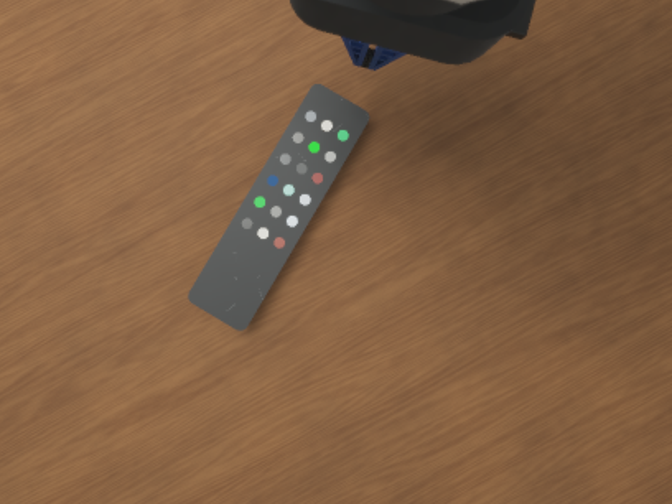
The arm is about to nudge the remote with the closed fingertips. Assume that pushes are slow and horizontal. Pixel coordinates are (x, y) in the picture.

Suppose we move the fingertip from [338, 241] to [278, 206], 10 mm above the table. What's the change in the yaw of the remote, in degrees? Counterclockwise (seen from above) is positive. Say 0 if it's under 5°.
0
